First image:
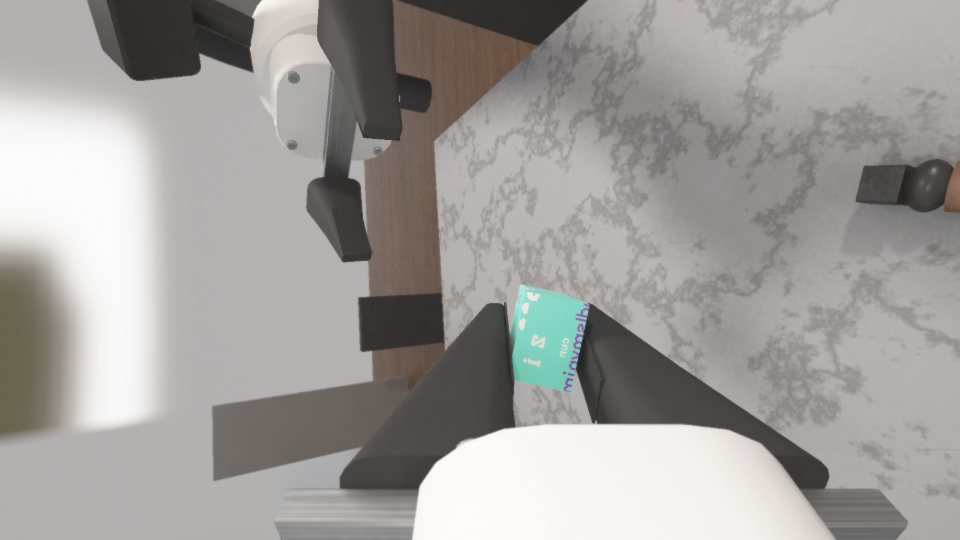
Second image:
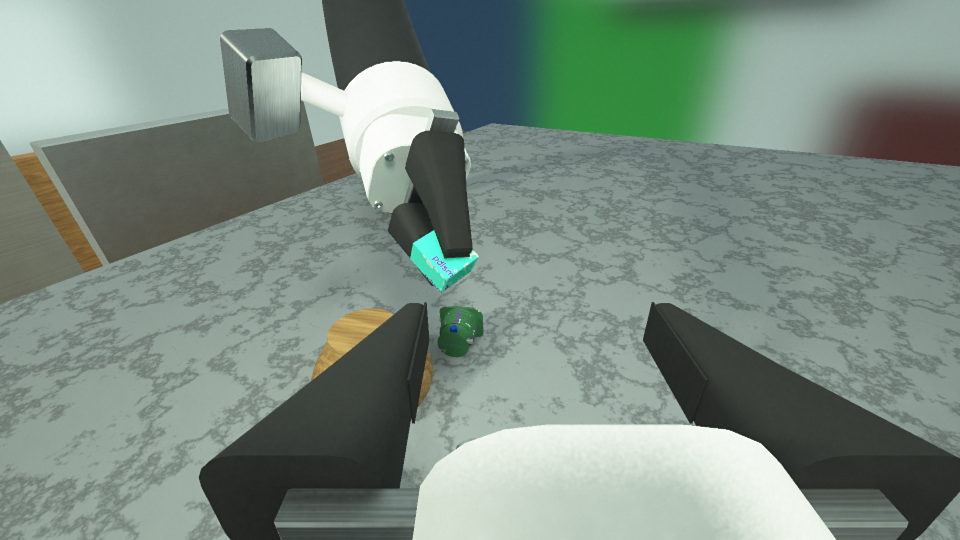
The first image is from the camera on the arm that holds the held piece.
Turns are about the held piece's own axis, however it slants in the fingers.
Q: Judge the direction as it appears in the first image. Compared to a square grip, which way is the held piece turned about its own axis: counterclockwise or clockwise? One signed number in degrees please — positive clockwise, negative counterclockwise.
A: 12
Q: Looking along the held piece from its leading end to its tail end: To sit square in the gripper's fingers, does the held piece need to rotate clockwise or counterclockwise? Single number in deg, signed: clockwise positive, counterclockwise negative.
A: 12
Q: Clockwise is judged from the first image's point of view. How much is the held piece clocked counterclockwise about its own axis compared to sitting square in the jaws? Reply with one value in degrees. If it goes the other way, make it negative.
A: -12
